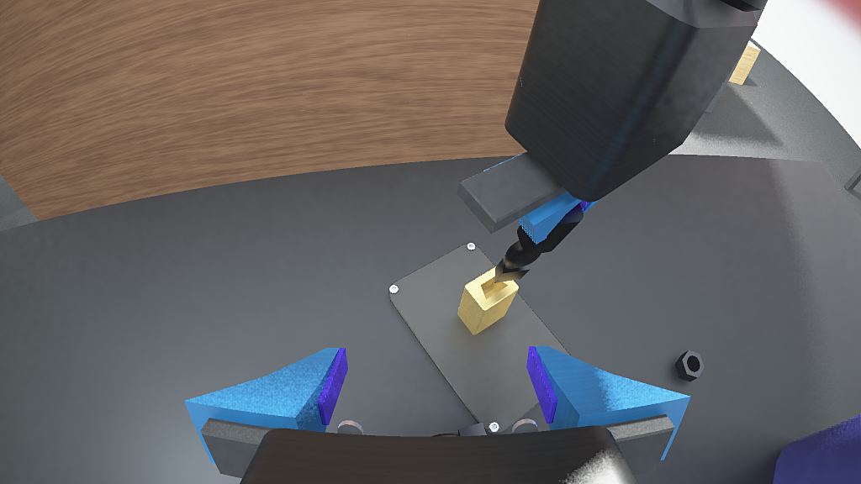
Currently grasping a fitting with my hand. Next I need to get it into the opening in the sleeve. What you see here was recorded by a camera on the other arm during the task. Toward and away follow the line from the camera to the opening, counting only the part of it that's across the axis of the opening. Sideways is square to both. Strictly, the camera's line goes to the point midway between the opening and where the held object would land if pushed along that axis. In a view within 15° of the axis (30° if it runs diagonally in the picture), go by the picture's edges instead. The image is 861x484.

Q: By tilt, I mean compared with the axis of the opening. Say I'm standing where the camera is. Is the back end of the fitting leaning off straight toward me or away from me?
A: Toward
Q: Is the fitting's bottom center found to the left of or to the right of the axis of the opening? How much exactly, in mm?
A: right, 4 mm
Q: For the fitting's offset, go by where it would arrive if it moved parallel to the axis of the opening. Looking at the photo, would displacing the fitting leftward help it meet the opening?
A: Yes
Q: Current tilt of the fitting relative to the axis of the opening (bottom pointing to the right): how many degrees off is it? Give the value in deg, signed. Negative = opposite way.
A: -9
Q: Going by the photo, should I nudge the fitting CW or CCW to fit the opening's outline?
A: Nudge it 21° CCW.
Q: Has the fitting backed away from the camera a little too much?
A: Yes
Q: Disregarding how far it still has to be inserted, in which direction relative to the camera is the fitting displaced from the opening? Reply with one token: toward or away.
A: away
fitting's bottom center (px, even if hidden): [505, 274]
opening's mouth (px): [492, 286]
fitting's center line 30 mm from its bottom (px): [525, 250]
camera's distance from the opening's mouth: 22.0 cm
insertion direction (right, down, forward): [-0.05, 0.57, 0.82]
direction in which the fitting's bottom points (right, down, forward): [-0.16, 0.45, 0.88]
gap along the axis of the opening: 10 mm
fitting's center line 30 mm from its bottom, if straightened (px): [518, 243]
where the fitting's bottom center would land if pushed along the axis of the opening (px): [501, 282]
